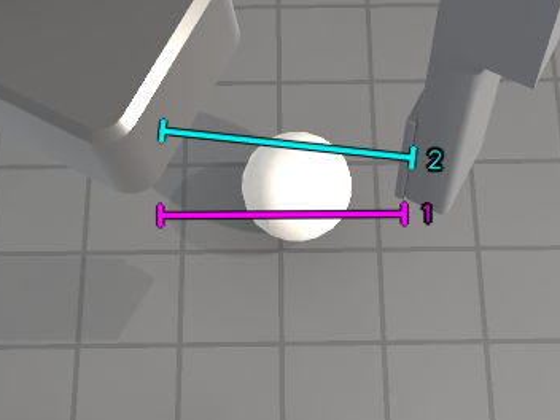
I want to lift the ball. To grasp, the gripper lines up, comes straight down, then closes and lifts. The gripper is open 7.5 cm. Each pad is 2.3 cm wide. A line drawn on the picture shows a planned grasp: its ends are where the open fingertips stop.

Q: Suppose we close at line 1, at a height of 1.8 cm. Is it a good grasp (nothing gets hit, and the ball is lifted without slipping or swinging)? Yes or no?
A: Yes
